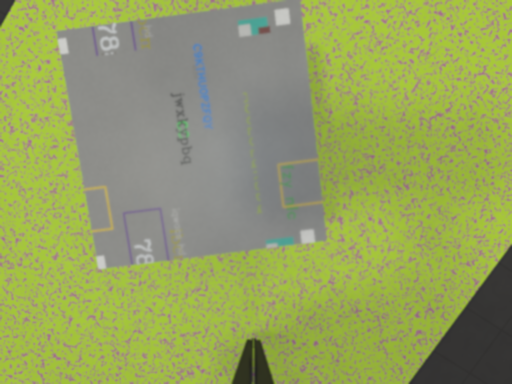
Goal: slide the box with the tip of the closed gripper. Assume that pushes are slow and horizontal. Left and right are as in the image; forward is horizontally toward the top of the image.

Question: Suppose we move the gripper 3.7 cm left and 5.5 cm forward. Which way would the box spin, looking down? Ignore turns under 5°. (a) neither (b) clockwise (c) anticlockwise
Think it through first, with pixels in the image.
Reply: The push goes from (253, 346) to (159, 211).
In the image, it goes mostly up.
The center of mass is at (207, 144). Projected to the push's height, it's at (212, 147).
The push's line passes left of the center of mass.
Pushing up, left of the center of mass, turns it clockwise.
Answer: b
